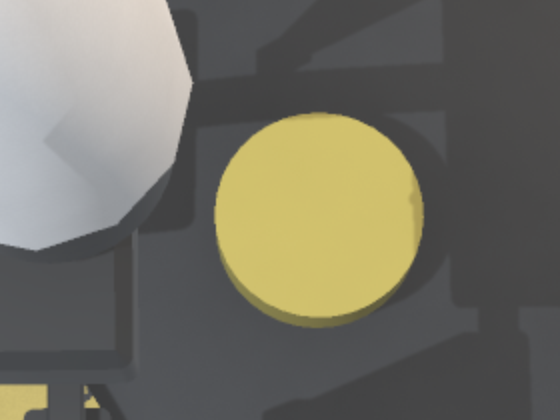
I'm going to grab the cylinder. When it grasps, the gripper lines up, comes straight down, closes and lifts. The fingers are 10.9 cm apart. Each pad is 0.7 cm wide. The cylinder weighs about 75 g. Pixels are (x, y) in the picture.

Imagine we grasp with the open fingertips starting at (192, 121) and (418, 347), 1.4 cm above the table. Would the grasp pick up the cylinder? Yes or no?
Yes
